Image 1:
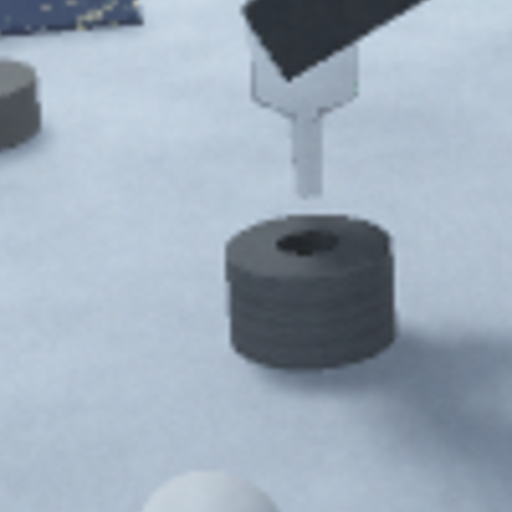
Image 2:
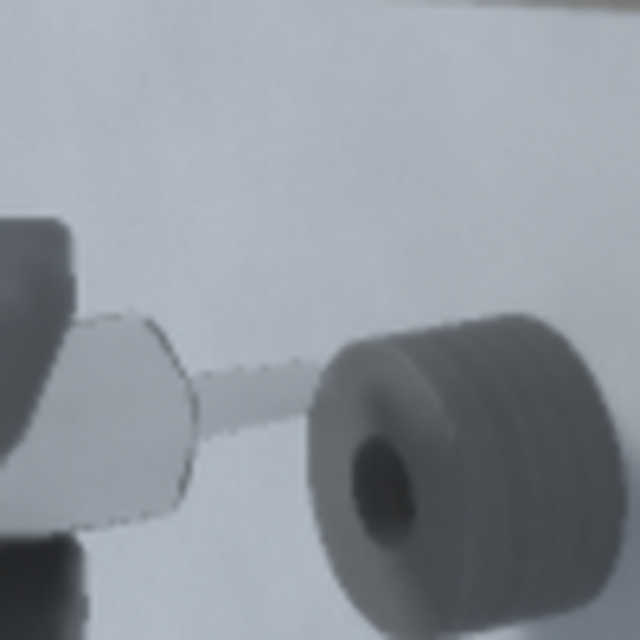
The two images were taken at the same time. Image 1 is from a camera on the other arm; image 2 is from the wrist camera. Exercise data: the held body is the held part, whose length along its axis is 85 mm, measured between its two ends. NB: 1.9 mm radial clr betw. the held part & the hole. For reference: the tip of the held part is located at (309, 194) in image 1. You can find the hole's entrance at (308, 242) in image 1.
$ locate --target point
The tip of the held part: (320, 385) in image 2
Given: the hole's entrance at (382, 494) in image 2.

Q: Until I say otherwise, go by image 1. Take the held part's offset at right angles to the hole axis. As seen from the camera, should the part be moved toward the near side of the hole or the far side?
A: near
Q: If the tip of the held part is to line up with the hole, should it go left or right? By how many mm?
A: Left, 0.5 mm
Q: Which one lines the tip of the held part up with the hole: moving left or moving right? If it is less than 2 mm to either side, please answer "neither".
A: neither
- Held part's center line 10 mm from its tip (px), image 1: (305, 123)
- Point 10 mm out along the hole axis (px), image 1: (303, 170)
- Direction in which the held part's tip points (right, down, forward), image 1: [0.04, 0.97, 0.25]
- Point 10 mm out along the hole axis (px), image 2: (259, 519)
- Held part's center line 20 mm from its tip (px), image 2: (64, 427)
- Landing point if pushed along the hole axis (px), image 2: (366, 377)
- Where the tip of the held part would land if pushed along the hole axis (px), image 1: (310, 220)
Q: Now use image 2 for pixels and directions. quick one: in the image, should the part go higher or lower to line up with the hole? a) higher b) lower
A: b
